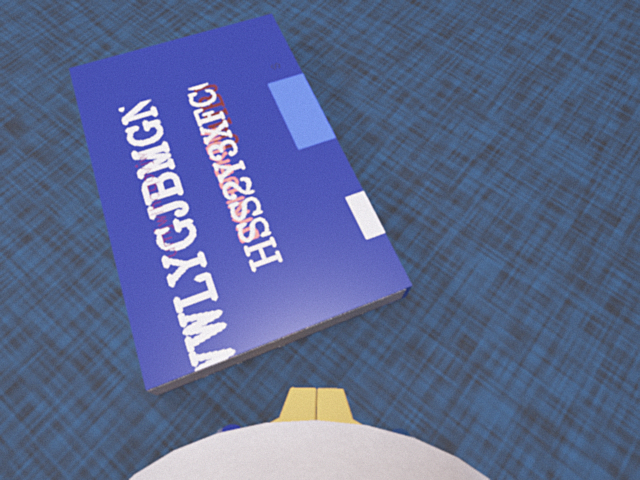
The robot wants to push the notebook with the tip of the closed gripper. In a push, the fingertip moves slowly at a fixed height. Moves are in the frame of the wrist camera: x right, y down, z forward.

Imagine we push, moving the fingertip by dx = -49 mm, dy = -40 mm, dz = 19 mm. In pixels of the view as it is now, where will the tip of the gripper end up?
[169, 266]

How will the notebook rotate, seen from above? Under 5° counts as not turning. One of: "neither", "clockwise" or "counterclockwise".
clockwise

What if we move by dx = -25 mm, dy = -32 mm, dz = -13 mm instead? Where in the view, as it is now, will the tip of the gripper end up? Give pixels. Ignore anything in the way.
[223, 304]
